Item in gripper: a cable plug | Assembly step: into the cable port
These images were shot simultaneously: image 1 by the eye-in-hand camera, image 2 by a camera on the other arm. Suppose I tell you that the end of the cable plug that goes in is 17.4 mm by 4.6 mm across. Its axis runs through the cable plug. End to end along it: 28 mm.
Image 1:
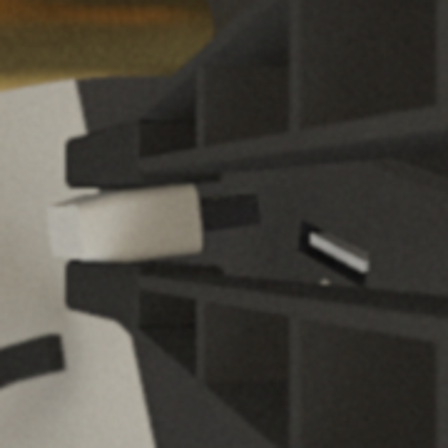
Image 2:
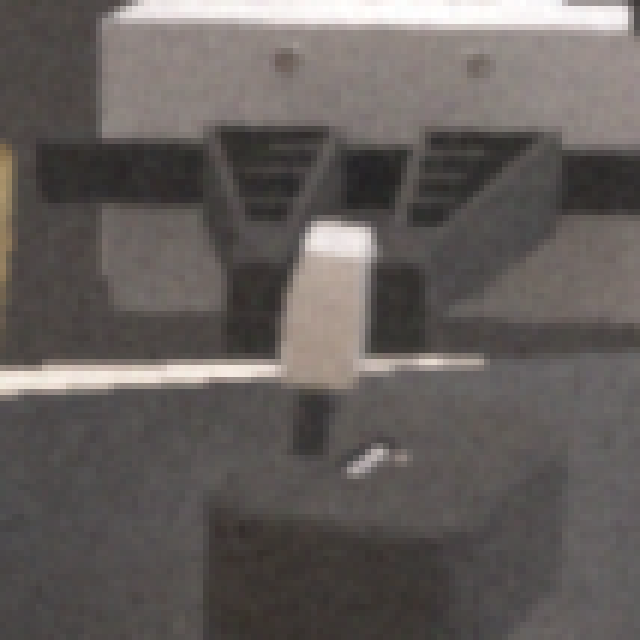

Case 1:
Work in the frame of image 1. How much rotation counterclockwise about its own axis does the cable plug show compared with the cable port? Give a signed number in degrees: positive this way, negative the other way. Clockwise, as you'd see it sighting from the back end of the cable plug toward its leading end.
15.5
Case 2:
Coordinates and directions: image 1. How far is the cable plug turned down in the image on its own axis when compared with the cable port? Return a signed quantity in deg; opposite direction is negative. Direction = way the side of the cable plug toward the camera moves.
-15.5
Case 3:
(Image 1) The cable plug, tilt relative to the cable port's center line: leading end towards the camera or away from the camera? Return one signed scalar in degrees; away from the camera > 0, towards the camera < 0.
-1.7
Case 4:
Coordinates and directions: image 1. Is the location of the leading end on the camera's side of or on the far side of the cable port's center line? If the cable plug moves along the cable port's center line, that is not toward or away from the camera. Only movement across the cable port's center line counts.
Far side
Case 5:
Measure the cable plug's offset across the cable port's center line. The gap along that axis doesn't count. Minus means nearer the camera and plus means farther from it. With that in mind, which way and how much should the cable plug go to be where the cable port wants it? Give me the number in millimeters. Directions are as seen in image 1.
-16.1 mm
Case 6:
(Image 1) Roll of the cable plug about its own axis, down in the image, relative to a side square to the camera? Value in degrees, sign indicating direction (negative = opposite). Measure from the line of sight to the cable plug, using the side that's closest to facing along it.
2.6
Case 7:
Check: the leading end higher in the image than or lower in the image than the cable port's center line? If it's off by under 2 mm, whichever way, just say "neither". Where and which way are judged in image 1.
Higher
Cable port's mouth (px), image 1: (331, 252)
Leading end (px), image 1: (234, 209)
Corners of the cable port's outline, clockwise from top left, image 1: (301, 218), (369, 253), (364, 289), (297, 250)
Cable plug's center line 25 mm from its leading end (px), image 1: (80, 229)
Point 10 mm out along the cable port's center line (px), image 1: (266, 255)
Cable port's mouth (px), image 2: (366, 455)
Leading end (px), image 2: (313, 437)
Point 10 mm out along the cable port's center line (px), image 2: (369, 387)
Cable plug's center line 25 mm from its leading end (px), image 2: (335, 259)
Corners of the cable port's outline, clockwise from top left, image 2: (329, 468), (371, 438), (402, 442), (362, 472)
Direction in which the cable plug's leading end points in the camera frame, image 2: [-0.14, 0.90, 0.41]
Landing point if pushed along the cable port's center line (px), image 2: (312, 483)
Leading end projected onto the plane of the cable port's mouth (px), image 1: (273, 208)
